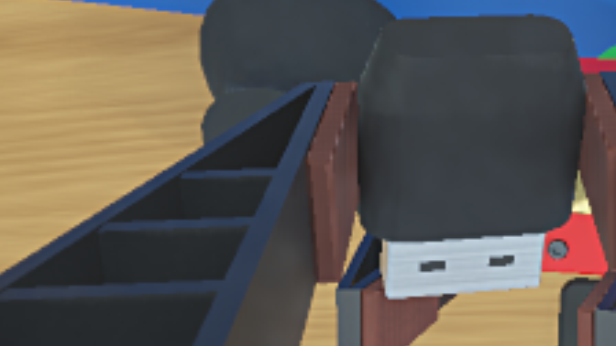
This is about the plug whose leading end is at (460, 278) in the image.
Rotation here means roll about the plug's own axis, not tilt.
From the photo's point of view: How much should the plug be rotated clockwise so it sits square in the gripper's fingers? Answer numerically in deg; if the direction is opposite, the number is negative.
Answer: 10
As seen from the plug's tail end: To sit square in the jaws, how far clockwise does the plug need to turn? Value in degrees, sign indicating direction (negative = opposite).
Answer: 10
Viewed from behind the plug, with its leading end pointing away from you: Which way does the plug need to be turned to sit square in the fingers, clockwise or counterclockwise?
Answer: Clockwise
